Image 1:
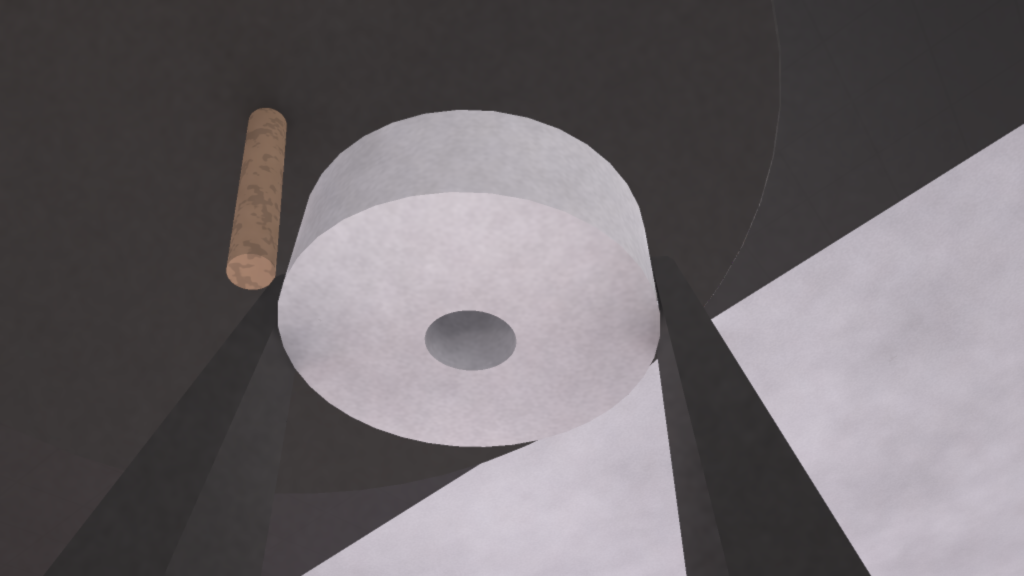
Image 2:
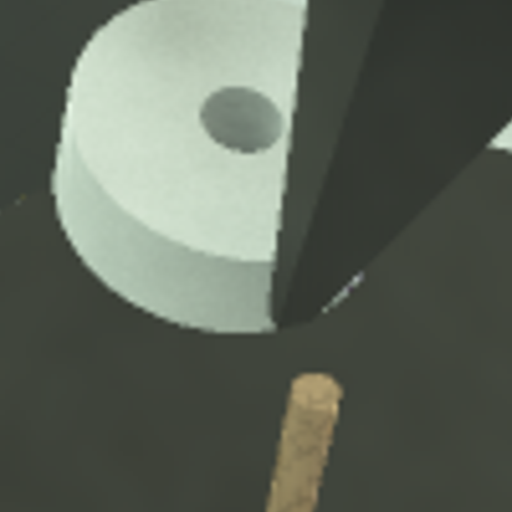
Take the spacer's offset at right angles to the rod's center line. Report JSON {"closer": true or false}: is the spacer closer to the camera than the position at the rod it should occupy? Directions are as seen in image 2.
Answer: {"closer": false}

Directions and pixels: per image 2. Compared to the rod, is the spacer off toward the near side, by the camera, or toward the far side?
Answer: Toward the far side, 25 mm.

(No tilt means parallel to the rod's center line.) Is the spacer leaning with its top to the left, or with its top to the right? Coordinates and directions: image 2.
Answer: Top to the right

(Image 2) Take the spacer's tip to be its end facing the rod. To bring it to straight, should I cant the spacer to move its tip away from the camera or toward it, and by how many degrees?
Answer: Tip toward the camera, 8°

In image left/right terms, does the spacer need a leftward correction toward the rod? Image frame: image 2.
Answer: No
